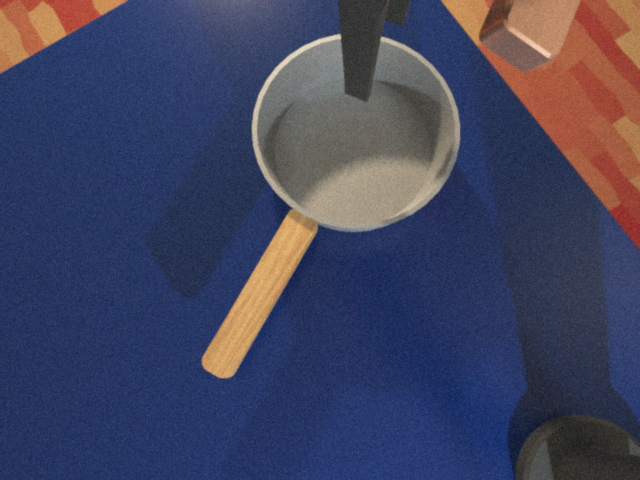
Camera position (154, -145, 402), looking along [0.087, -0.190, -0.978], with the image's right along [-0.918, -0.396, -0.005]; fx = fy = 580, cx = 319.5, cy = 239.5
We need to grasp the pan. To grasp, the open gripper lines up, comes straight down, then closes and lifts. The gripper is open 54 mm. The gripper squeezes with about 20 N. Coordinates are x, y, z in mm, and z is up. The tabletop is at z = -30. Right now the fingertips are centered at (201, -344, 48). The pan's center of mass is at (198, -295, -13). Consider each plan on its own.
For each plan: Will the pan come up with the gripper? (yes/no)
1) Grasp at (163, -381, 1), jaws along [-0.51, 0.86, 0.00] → no
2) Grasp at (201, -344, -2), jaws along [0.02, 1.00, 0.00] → no
